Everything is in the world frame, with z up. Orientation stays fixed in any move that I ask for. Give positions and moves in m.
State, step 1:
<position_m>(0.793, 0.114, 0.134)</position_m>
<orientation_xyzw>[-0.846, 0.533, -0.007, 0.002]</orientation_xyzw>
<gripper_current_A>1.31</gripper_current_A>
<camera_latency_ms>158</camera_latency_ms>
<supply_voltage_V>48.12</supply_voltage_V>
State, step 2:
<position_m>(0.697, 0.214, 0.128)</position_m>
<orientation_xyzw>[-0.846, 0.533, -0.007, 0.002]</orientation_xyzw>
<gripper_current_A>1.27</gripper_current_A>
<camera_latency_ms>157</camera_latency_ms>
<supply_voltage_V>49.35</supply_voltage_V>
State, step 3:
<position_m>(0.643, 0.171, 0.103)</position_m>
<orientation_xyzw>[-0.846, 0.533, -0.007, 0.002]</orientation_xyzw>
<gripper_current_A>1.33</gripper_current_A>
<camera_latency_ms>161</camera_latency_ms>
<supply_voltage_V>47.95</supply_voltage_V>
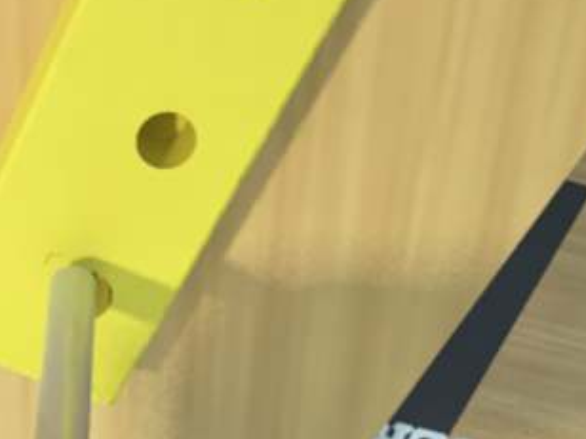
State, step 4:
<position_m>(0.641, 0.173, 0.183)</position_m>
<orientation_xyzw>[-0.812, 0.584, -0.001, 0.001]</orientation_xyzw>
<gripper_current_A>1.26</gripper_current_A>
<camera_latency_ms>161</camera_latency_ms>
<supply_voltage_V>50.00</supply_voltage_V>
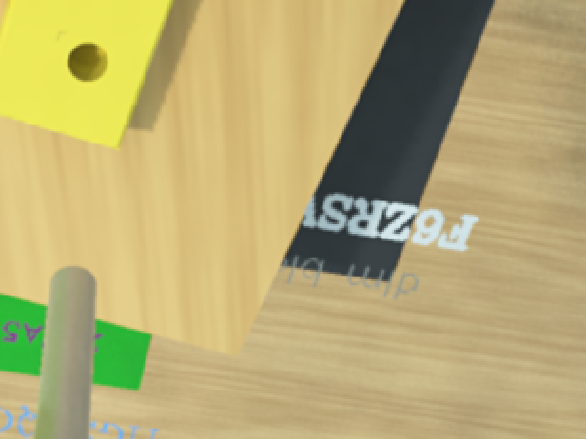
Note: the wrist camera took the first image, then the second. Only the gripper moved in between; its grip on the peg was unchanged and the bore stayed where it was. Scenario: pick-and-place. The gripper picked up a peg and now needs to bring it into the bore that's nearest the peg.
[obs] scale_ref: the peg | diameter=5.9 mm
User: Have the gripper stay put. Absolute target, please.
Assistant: (0.641, 0.173, 0.183)

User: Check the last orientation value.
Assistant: [-0.812, 0.584, -0.001, 0.001]

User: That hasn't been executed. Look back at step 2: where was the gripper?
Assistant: (0.697, 0.214, 0.128)
